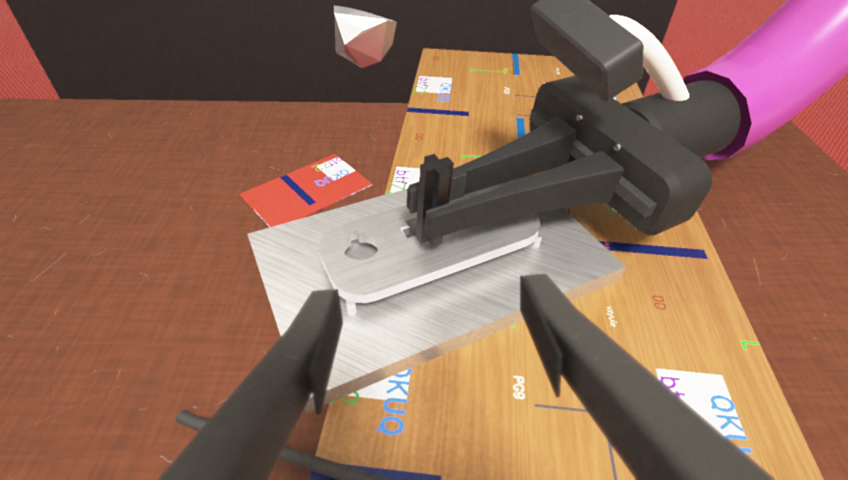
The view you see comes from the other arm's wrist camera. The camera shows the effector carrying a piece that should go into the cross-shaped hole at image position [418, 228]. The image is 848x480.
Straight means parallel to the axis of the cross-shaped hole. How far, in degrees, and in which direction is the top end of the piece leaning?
1.9° to the right
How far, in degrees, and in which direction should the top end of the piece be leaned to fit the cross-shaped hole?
1.9° to the left
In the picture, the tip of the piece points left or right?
left
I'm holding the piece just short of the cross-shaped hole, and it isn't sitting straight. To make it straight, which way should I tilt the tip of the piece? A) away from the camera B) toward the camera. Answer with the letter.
B
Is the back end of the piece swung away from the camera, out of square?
No
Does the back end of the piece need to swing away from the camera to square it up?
Yes
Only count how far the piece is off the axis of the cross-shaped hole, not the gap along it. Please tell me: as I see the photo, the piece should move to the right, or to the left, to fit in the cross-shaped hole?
To the left
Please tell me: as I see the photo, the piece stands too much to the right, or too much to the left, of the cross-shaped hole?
Too much to the right
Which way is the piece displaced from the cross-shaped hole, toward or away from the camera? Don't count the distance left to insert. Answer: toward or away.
toward
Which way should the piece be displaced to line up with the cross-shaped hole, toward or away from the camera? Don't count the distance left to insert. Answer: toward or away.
away
